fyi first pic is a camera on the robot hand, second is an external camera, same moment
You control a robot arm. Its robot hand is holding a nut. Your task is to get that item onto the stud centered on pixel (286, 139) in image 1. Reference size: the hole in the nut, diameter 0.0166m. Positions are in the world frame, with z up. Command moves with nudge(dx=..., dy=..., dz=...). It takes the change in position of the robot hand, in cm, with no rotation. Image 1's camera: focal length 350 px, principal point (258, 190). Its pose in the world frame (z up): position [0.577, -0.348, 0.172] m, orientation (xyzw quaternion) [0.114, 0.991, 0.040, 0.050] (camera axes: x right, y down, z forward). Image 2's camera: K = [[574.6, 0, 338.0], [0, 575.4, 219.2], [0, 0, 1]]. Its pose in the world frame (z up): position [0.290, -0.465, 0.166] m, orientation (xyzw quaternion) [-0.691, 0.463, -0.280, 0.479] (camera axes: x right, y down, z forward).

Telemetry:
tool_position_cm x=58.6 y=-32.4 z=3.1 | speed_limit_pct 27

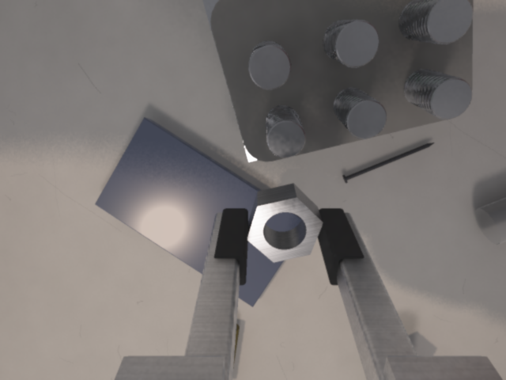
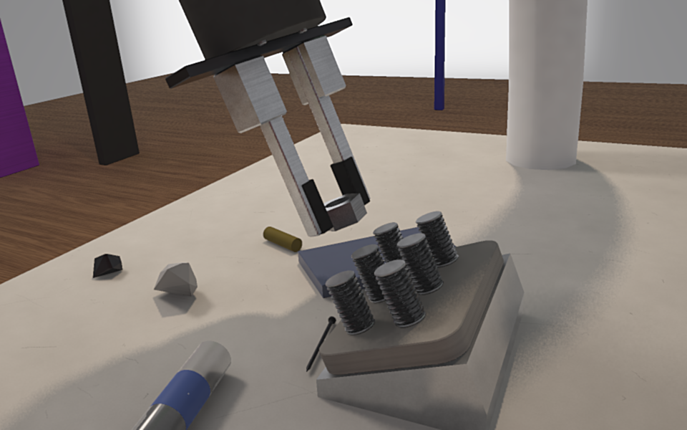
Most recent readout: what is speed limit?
27%
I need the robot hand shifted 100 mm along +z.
nudge(dx=0.0, dy=0.0, dz=10.0)
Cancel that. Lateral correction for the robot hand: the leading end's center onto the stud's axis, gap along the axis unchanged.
nudge(dx=-0.8, dy=-2.7, dz=1.0)
